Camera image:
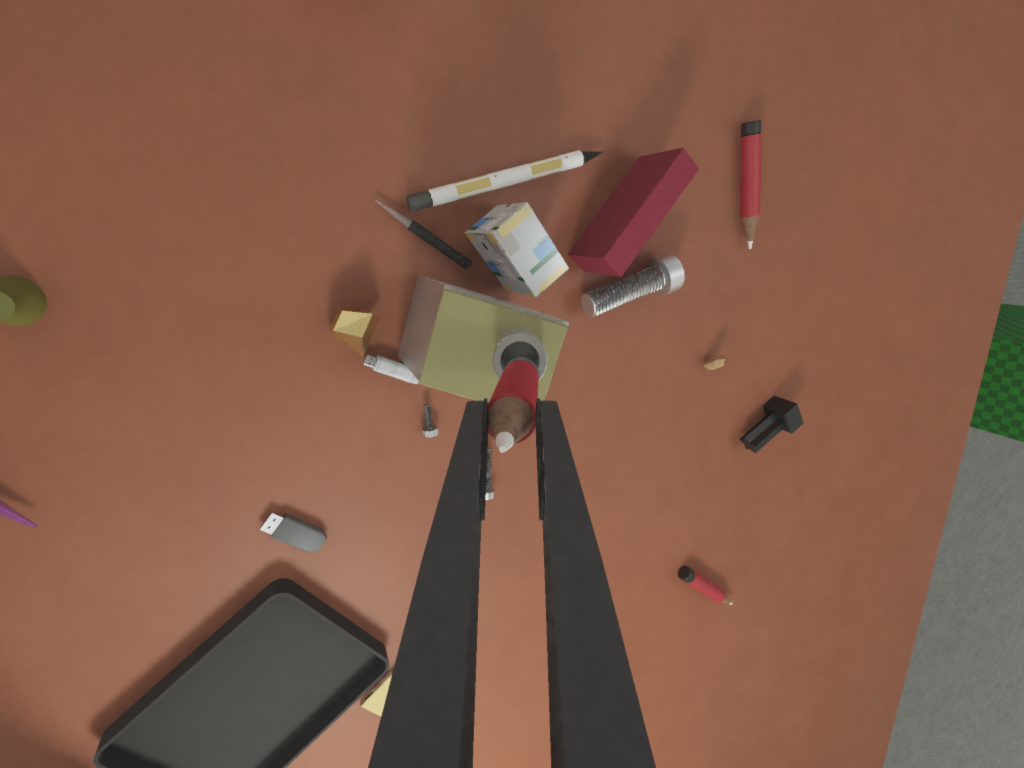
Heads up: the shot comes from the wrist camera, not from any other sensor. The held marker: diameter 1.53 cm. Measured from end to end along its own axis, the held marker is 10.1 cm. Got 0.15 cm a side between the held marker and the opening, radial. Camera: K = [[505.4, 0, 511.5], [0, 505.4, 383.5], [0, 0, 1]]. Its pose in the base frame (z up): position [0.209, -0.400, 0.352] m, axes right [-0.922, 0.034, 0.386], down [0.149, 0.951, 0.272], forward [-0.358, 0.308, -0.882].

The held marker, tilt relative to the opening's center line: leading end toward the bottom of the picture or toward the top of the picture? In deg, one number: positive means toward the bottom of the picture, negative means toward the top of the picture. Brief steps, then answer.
Leading end at (521, 374)
50 mm back along its center line: (514, 400)
If it were straight, that would be at (524, 397)
The difference has a component of 3.1 px toward the bottom of the picture
At about 2.93 px/mm, that's 3.1 / 2.93 = 1.1 mm
Its rear end leans asin(1.1 / 50) = 1° that way, so its leading end points toward the top of the picture
Final answer: -1

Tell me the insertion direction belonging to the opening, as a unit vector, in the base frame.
[-0.38, 0.14, -0.92]

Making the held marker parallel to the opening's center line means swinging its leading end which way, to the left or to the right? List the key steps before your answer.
Leading end at (521, 374)
50 mm back along its center line: (514, 400)
If it were straight, that would be at (524, 397)
The difference has a component of 9.2 px to the left
At about 2.99 px/mm, that's 9.2 / 2.99 = 3.1 mm
Its rear end leans asin(3.1 / 50) = 4° that way, so its leading end points to the right
Final answer: Left

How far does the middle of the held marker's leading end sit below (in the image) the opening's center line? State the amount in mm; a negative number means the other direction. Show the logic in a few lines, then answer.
Leading end at (521, 374), opening at (519, 361)
Gap along the axis ≈ 18.6 mm
Pushed straight in, it lands at (520, 368)
Its miss has a component of 7.2 px toward the bottom of the picture
Scale that way ≈ 2.12 px/mm
Offset = 7.2 / 2.12 = 3.4 mm
Final answer: 3.4
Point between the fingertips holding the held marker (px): (511, 410)
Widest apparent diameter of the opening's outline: 39 px
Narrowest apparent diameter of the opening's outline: 39 px
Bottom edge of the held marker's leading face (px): (521, 389)
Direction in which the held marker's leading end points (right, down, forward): [0.06, -0.19, 0.98]
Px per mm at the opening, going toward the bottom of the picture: 2.1
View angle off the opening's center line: 7°
